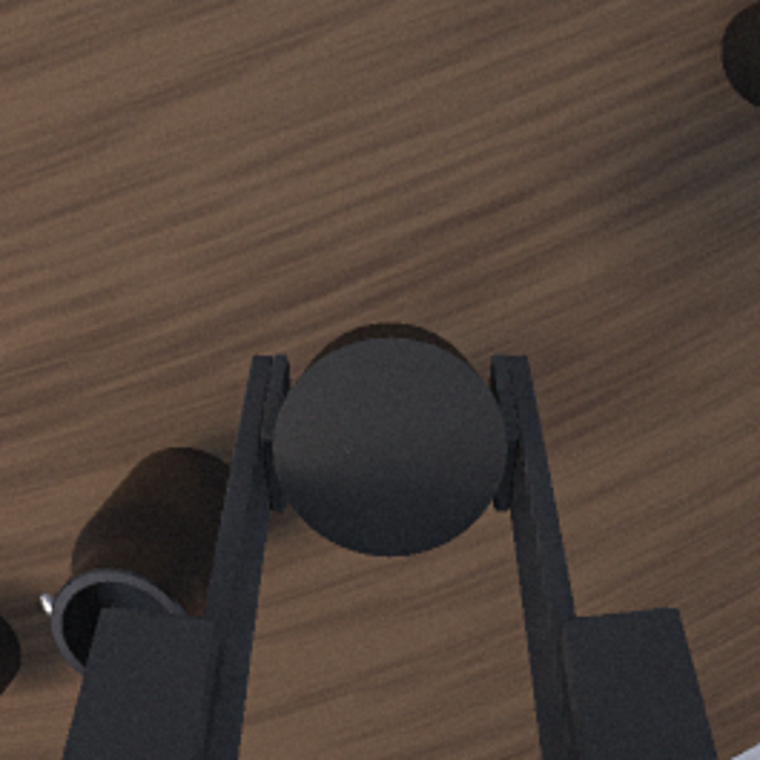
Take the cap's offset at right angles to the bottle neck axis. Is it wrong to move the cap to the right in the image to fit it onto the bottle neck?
Yes
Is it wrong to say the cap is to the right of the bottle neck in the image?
No
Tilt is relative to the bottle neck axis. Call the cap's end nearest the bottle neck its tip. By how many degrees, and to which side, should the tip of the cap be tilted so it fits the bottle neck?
4° to the left
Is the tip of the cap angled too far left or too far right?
Too far right
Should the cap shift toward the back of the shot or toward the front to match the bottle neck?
Toward the back
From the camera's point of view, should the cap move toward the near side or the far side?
Toward the far side.
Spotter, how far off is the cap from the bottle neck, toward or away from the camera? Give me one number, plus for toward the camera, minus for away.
+56.8 mm
